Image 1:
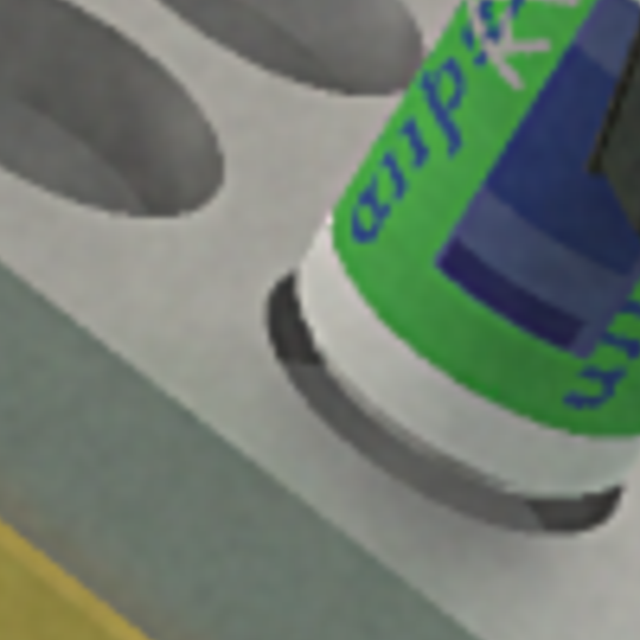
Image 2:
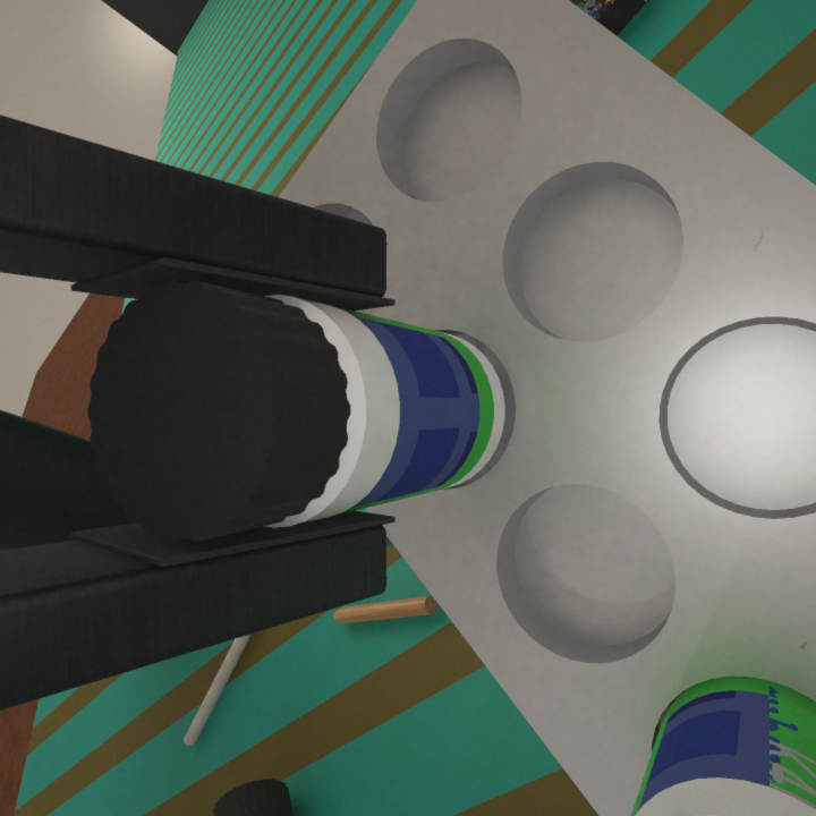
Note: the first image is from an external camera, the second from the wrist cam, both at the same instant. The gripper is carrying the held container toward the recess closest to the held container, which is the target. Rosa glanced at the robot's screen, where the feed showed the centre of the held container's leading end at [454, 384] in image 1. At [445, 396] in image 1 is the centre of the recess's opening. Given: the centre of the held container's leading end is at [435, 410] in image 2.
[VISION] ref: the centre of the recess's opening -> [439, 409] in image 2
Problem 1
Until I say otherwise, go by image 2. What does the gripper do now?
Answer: It's lined up and straight, so guide it straight in.
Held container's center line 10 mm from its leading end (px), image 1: [524, 274]
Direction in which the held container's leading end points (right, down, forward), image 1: [-0.47, 0.81, 0.35]
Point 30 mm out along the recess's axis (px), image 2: [344, 409]
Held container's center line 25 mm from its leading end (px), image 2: [359, 410]
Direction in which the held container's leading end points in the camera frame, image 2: [0.48, 0.00, 0.88]
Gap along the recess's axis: 0.0013 m
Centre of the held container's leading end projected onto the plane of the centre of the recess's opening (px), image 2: [439, 410]
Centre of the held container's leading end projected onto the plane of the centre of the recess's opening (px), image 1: [445, 398]

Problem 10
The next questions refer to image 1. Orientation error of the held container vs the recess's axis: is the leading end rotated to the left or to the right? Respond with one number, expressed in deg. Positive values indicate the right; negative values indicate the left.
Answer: 0

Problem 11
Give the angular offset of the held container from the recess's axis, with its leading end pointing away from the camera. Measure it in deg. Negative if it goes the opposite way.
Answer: 0
